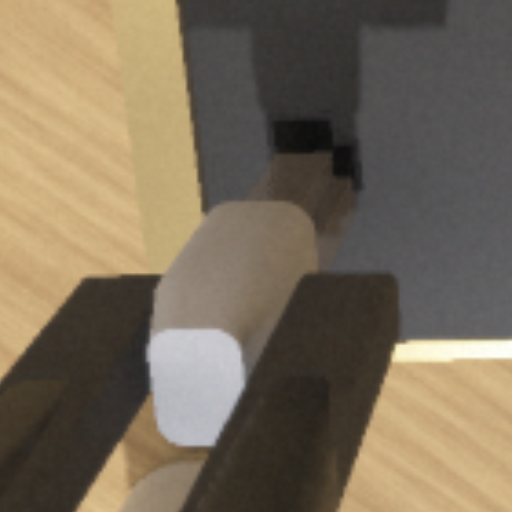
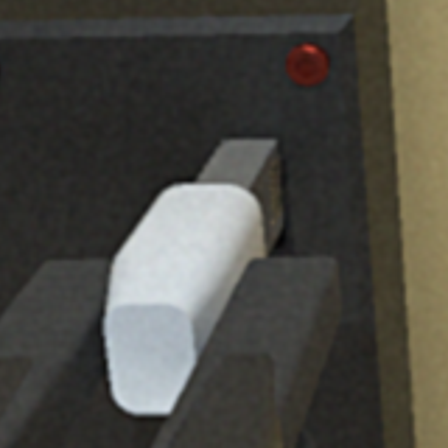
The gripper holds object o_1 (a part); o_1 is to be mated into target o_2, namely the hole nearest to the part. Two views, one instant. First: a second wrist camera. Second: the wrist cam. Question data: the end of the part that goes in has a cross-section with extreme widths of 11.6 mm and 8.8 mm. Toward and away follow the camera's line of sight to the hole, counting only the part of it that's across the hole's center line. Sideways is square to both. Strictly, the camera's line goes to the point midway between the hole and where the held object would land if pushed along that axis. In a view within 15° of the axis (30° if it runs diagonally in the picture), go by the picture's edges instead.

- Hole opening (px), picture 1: [306, 165]
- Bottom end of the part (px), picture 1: [308, 196]
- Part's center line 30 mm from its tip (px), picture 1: [209, 368]
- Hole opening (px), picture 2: [257, 208]
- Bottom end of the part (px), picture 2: [254, 181]
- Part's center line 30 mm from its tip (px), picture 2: [162, 341]
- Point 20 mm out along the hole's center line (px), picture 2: [201, 309]
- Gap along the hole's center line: 0.2 mm
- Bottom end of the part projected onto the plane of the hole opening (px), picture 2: [255, 180]
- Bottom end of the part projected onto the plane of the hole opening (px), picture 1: [308, 195]
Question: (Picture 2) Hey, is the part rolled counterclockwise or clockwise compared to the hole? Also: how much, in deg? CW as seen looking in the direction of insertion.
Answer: Clockwise, 0.5°
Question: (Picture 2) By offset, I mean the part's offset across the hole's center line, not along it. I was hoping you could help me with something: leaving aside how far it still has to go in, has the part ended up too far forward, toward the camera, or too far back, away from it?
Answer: forward
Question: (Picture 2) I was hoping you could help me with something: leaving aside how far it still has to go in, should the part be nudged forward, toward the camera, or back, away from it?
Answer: back
